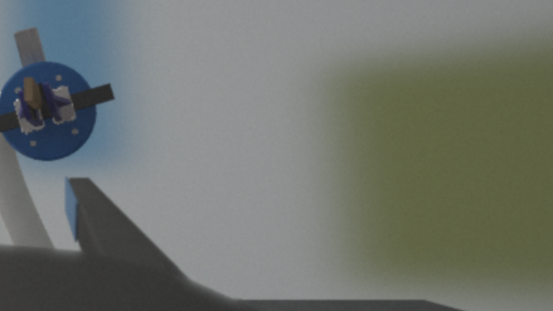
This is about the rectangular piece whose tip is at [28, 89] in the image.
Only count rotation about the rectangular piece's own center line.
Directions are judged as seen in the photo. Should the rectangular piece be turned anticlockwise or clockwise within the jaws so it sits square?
Anticlockwise
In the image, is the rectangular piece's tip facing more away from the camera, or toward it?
Toward
